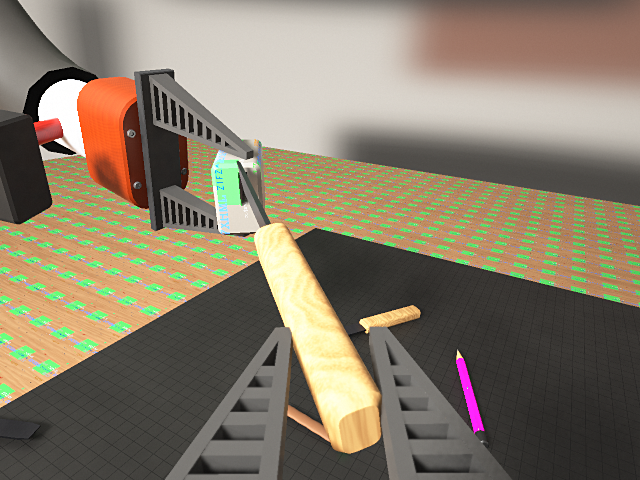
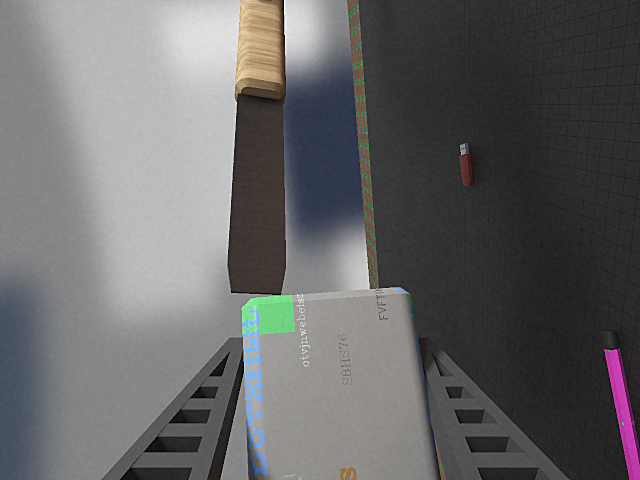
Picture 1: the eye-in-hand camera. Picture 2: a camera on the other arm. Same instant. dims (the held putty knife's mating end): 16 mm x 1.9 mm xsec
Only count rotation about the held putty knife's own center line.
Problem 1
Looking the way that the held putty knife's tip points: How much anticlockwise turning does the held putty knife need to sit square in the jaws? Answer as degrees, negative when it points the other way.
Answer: -8

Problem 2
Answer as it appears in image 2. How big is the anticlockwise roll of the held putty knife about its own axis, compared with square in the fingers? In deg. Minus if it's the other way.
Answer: -8

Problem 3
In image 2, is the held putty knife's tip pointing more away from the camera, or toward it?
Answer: Toward
